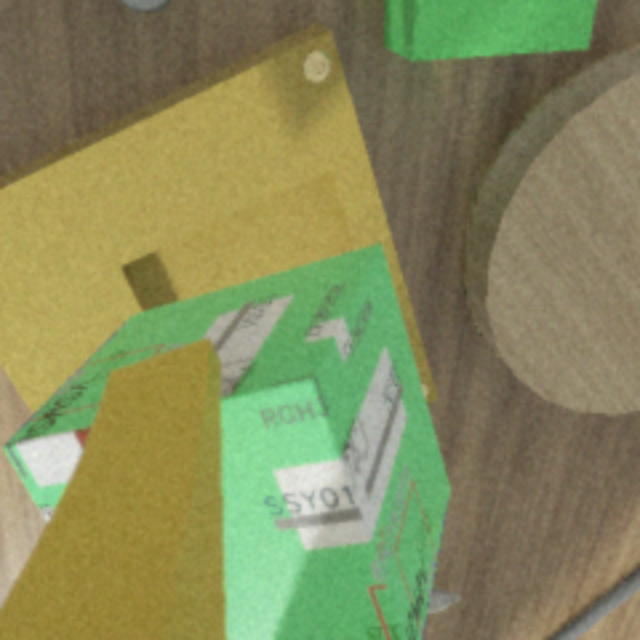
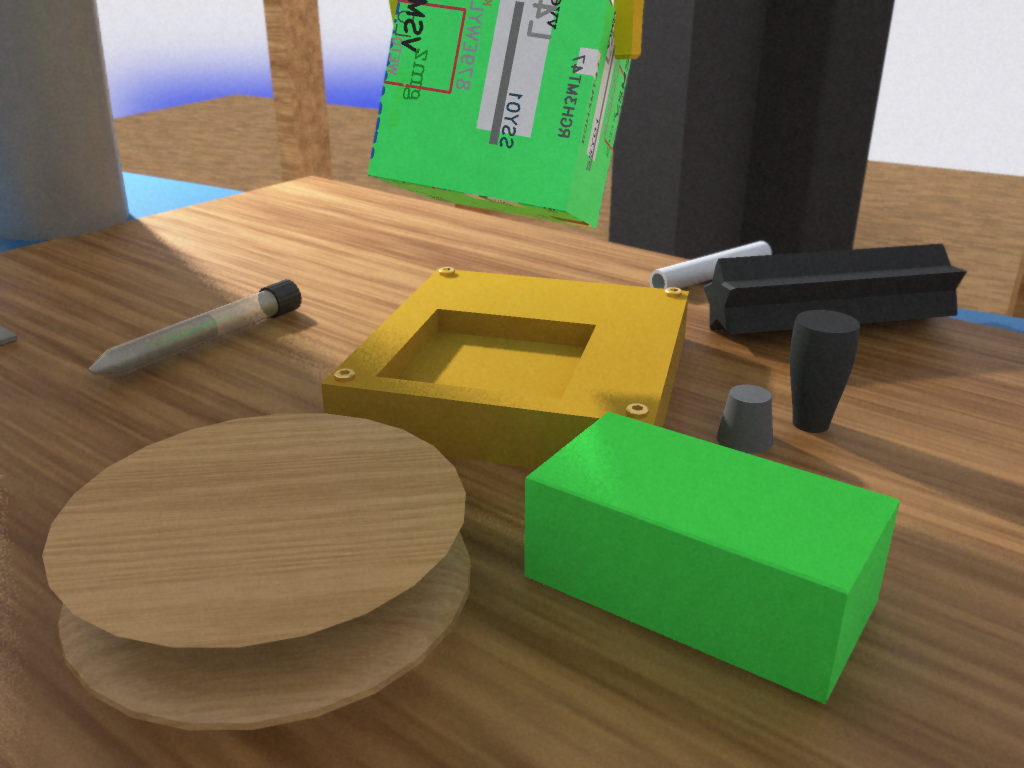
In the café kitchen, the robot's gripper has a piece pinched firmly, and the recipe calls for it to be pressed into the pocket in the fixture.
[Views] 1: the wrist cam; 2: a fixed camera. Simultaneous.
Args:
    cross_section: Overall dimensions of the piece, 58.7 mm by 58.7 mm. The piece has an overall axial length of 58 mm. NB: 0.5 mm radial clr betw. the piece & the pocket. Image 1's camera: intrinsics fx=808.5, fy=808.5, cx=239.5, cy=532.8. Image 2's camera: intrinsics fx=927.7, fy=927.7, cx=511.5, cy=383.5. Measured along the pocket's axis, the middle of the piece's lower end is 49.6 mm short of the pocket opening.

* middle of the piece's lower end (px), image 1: [293, 401]
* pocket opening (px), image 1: [265, 321]
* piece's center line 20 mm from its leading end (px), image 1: [269, 447]
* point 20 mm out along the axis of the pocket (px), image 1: [273, 351]
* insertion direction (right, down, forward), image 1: [-0.07, -0.59, 0.80]
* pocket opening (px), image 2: [492, 349]
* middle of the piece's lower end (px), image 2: [490, 204]
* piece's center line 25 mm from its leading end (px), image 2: [506, 123]
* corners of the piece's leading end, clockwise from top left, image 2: [367, 175], [565, 212], [596, 229], [431, 199]
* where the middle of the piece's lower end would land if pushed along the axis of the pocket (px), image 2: [491, 350]
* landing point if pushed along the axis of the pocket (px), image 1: [270, 319]

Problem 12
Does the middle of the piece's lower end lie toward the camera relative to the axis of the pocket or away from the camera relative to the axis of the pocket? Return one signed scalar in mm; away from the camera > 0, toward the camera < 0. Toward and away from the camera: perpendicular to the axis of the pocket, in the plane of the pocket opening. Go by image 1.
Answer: -0.2

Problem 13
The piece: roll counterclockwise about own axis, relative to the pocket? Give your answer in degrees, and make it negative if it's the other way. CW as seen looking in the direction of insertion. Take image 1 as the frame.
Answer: -0.6

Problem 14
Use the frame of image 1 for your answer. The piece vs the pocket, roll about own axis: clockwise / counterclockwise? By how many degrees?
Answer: 0.6° clockwise

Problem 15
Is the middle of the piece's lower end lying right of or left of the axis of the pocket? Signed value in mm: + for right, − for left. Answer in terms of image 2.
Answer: -0.3
